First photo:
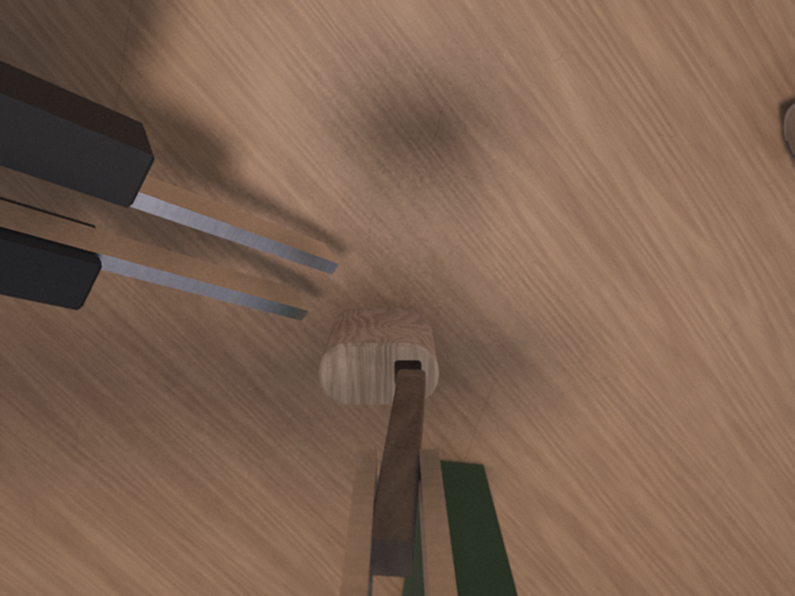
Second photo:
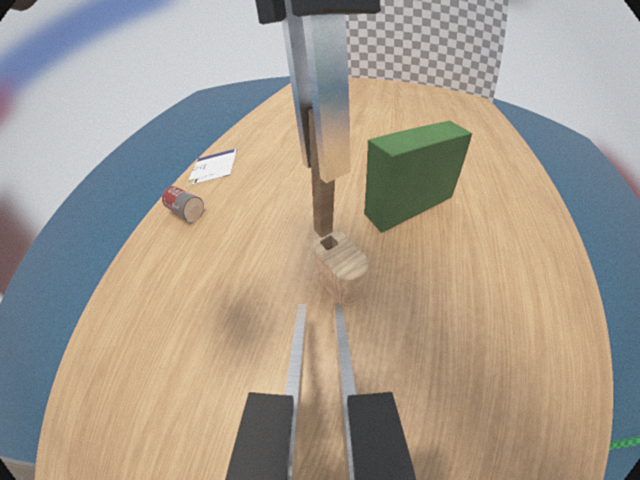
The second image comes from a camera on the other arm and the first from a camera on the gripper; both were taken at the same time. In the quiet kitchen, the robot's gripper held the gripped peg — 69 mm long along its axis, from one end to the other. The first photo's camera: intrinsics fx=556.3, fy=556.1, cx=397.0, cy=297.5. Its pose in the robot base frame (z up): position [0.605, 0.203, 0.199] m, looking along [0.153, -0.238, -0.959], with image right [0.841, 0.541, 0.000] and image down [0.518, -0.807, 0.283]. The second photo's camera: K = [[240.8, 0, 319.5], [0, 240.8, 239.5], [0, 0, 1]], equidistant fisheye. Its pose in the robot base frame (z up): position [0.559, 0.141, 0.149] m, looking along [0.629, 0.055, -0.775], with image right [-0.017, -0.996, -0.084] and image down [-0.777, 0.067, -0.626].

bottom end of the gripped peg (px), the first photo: [411, 382]
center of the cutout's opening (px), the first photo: [407, 373]
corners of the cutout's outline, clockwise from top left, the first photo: [393, 360], [421, 360], [421, 385], [393, 385]
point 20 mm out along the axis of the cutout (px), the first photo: [408, 402]
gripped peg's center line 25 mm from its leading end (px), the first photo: [406, 427]
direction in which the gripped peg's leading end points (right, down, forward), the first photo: [0.08, -0.31, 0.95]
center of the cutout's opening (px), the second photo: [329, 242]
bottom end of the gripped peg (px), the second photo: [323, 230]
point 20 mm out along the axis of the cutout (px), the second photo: [327, 219]
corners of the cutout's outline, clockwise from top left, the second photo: [318, 241], [330, 234], [339, 243], [327, 250]
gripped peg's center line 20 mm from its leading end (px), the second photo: [323, 204]
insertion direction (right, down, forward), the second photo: [0.08, 0.63, 0.78]
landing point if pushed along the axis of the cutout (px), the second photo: [324, 243]
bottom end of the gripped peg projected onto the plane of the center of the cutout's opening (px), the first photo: [410, 366]
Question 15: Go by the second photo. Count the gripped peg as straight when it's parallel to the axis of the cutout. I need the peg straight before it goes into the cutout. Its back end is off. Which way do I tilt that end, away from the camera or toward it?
Away from the camera.
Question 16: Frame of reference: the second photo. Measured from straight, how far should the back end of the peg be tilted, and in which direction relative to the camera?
3°, away from the camera
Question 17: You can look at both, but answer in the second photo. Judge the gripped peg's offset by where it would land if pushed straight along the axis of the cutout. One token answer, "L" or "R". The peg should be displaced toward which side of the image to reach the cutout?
R
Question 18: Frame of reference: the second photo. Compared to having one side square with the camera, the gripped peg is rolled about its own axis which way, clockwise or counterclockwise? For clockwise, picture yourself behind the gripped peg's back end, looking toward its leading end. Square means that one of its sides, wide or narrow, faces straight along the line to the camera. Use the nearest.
counterclockwise
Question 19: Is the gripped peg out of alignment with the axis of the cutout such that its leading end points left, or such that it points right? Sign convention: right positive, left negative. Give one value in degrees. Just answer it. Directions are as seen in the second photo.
-4
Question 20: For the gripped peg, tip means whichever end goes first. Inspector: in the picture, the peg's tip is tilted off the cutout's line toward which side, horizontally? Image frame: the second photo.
Left
